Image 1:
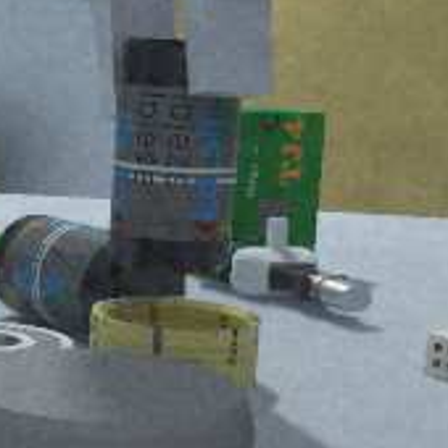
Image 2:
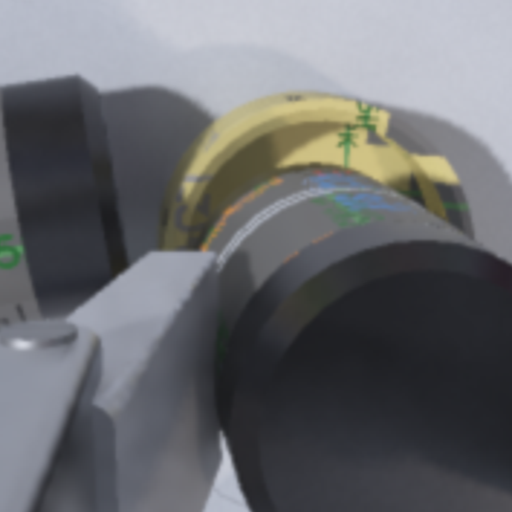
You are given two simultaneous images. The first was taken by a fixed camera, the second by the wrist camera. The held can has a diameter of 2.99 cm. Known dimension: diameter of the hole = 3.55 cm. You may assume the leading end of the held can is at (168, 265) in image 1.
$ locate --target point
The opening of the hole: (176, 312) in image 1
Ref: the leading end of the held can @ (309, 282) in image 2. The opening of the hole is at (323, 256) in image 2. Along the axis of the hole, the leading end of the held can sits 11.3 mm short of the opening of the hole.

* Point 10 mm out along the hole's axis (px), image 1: (178, 272)
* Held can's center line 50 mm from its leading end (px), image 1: (181, 62)
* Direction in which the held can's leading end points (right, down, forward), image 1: [-0.06, 0.99, 0.13]
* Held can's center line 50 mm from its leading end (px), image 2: (406, 409)
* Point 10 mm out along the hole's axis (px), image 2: (337, 272)
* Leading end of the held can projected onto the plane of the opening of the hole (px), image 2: (295, 263)
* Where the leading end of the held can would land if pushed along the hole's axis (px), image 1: (165, 309)
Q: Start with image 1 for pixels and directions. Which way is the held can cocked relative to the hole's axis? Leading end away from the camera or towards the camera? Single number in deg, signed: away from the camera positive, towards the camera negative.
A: 0
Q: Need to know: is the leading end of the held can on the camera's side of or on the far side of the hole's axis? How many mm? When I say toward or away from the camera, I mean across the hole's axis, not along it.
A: Far side, 2.6 mm
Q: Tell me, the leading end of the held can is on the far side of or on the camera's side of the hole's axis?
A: Far side
